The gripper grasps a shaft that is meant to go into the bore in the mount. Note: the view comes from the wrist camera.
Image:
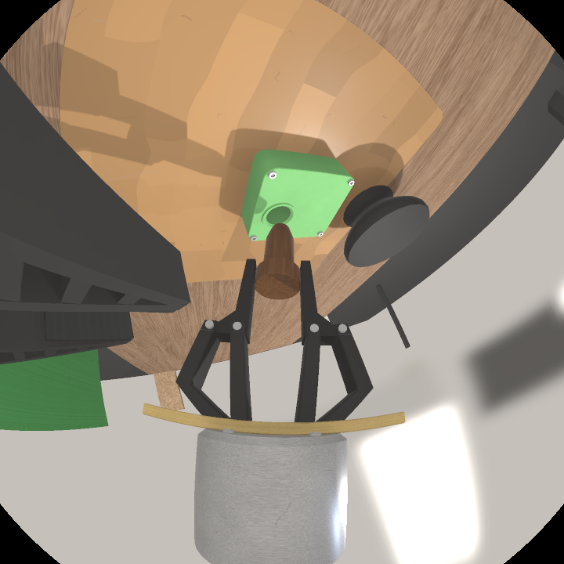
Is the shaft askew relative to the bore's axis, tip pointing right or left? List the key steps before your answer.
Tip at (280, 230)
50 mm back along its center line: (277, 280)
If it were straight, that would be at (303, 284)
The difference has a component of 21.7 px left
At about 1.51 px/mm, that's 21.7 / 1.51 = 14.4 mm
Its back end leans asin(14.4 / 50) = 17° that way, so its tip points right
Answer: Right
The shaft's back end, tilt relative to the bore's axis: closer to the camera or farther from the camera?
Closer
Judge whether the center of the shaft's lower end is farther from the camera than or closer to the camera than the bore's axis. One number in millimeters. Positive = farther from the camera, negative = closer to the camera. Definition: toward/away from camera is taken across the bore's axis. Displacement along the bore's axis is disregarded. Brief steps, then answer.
Tip at (280, 230), bore at (279, 217)
Gap along the axis ≈ 16.4 mm
Pushed straight in, it lands at (274, 216)
Its miss has a component of 3.1 px closer to the camera
Scale that way ≈ 0.77 px/mm
Offset = 3.1 / 0.77 = 4.0 mm
Answer: -4.0
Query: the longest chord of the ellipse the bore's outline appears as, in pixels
26 px
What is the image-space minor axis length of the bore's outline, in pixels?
16 px
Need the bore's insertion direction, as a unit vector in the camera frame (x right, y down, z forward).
[-0.32, -0.85, 0.42]
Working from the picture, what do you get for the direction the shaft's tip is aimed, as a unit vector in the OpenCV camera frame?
[0.03, -0.80, 0.60]
